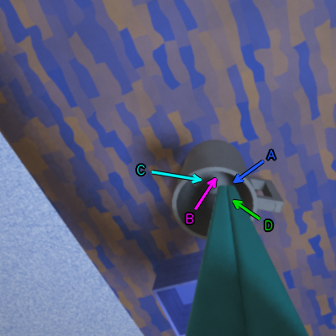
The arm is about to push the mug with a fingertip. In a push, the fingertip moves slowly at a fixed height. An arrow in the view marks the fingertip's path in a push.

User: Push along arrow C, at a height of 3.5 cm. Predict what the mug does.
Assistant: It slides along with almost no turn.
